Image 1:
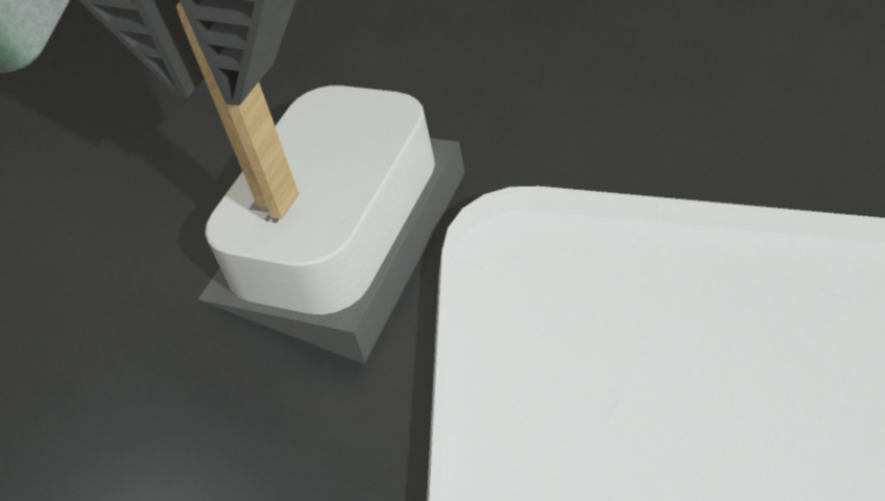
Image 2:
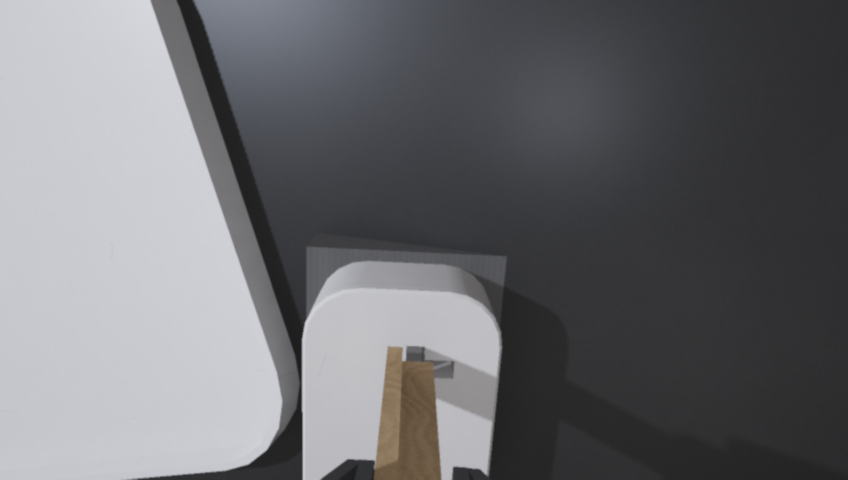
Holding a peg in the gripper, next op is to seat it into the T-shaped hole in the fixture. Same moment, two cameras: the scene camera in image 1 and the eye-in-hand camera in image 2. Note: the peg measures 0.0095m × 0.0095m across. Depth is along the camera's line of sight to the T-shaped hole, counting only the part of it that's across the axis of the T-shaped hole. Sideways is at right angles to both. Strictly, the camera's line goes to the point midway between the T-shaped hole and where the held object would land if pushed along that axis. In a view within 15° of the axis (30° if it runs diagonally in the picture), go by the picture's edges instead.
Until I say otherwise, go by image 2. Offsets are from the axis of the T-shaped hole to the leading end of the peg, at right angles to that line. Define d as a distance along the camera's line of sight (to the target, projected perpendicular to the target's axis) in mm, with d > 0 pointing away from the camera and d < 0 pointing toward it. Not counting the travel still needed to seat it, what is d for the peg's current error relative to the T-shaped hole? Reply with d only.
-2.5
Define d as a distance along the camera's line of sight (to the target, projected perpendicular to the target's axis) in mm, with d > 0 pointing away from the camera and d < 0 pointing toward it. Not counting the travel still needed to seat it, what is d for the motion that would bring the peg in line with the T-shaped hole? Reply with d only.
2.5
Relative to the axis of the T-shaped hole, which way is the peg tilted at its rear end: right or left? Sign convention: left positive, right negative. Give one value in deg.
0
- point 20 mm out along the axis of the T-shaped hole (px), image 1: [246, 149]
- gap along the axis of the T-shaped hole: 0.0034 m
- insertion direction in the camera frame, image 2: [-0.02, -0.26, 0.97]
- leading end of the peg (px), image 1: [275, 205]
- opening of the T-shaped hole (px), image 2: [429, 369]
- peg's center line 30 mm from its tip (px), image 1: [240, 114]
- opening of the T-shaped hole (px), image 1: [269, 206]
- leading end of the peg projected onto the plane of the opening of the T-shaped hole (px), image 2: [409, 359]
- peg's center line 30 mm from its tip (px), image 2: [408, 463]
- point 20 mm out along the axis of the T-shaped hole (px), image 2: [432, 424]
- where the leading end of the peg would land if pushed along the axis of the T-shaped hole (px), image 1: [279, 214]
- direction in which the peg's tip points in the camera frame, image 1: [0.16, 0.68, 0.71]
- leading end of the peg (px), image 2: [409, 366]
